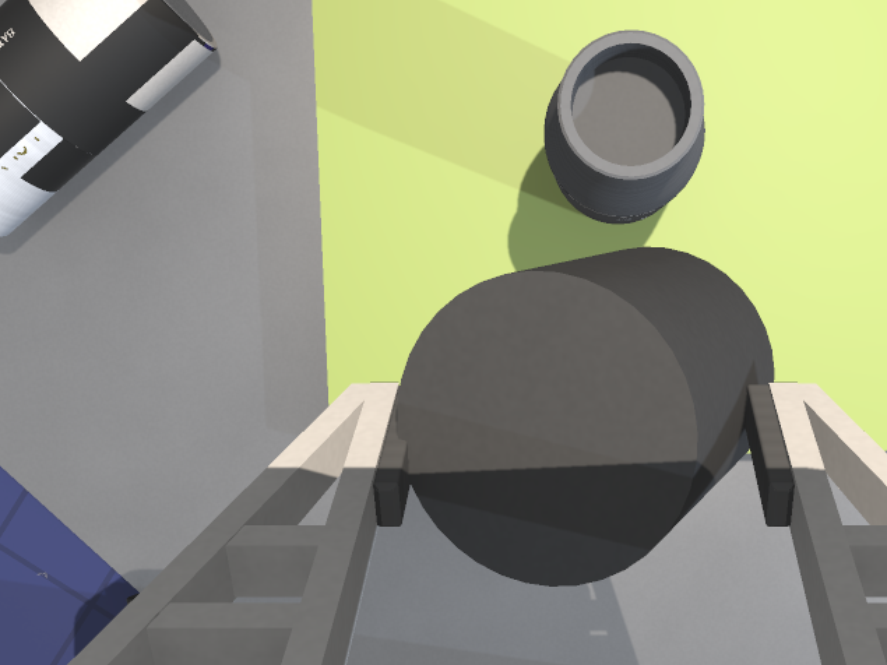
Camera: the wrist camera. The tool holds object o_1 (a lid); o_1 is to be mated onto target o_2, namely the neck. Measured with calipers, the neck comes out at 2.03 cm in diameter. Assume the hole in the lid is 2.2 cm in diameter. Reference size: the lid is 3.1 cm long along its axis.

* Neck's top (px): (631, 104)
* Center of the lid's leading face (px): (651, 371)
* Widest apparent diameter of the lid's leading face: 248 px
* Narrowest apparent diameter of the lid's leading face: 235 px
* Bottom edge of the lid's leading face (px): (653, 492)
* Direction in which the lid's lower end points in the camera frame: [0.33, -0.18, 0.93]
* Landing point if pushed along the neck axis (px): (635, 341)

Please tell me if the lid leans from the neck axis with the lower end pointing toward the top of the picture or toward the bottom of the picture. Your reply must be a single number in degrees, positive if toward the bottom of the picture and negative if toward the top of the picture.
-4

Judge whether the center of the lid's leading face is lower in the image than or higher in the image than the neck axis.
Lower

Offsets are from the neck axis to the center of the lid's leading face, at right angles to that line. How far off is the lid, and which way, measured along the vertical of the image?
32.6 mm toward the bottom
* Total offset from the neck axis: 32.6 mm
